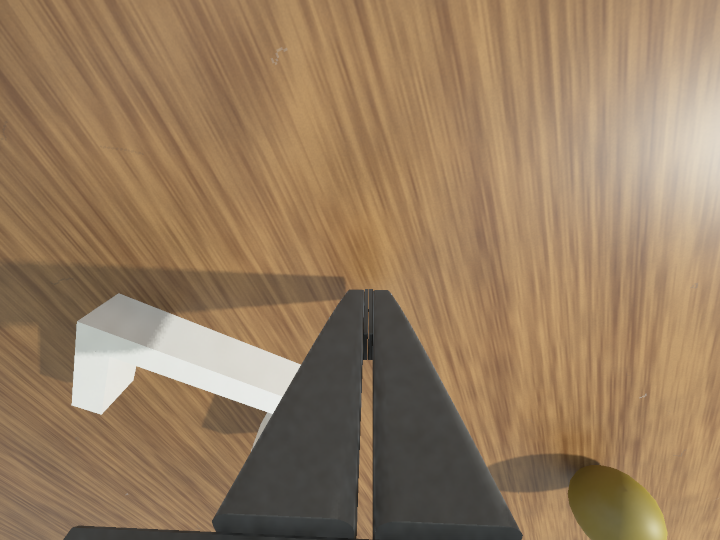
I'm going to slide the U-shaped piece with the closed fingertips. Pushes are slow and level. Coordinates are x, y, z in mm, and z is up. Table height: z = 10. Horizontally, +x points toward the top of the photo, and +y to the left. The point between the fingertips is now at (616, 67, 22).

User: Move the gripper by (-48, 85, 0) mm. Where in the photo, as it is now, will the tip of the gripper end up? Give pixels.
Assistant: (207, 373)

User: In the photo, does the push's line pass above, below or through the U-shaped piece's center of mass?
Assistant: Through it

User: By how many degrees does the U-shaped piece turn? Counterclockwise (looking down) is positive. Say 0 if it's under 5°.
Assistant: 0

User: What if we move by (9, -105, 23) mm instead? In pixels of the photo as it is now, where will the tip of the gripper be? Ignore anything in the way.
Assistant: (668, 321)
